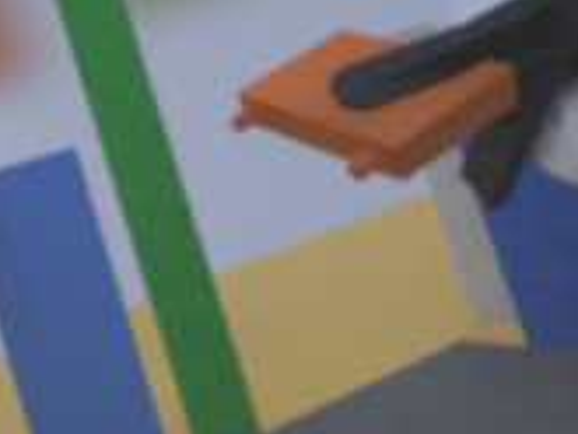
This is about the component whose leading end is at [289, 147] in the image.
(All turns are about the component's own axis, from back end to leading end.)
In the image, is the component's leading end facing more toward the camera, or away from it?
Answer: toward
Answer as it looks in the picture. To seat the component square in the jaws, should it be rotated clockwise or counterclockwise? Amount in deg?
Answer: clockwise, 24°
